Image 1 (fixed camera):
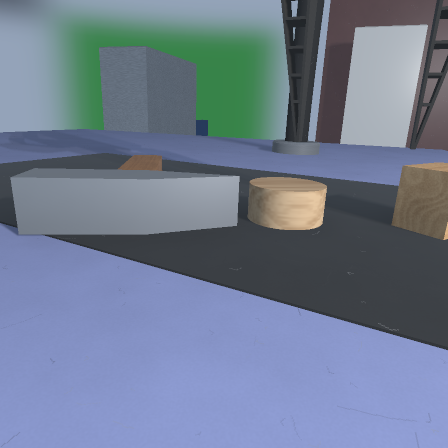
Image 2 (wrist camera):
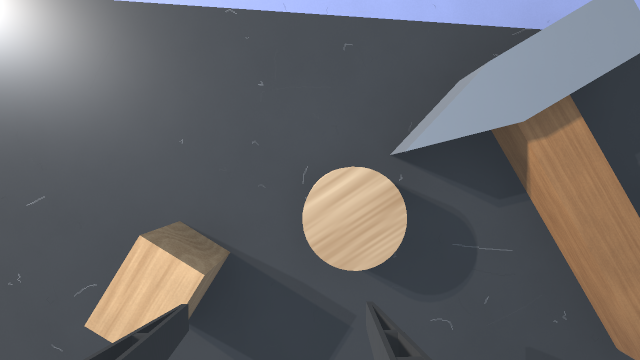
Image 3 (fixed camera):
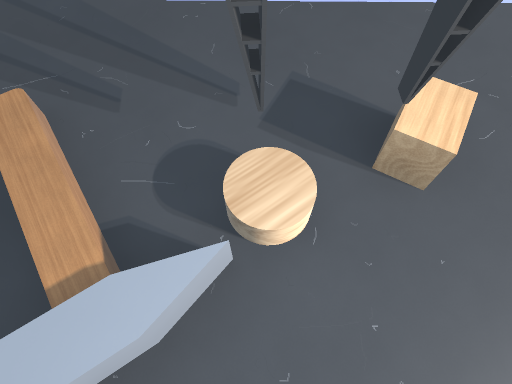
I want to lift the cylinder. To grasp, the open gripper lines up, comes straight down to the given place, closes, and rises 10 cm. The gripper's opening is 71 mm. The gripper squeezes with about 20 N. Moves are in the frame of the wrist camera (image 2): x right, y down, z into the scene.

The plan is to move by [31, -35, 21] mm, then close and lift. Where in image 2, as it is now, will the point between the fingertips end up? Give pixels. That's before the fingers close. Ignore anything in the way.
[350, 221]

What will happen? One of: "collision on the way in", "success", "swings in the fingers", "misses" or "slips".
misses

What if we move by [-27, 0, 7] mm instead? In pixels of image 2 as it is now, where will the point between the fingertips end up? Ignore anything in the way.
[215, 308]

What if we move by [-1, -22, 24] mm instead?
[281, 248]

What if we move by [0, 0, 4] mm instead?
[279, 312]
